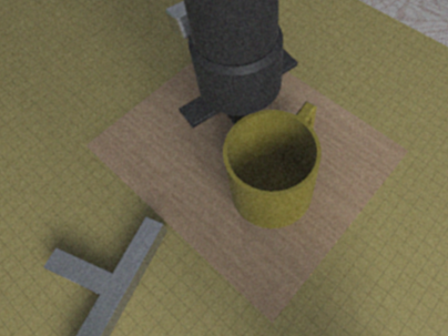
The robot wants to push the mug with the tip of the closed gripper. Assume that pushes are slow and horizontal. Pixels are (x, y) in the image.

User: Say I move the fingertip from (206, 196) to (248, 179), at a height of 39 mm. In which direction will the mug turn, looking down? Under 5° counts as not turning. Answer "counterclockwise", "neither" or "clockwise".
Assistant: neither
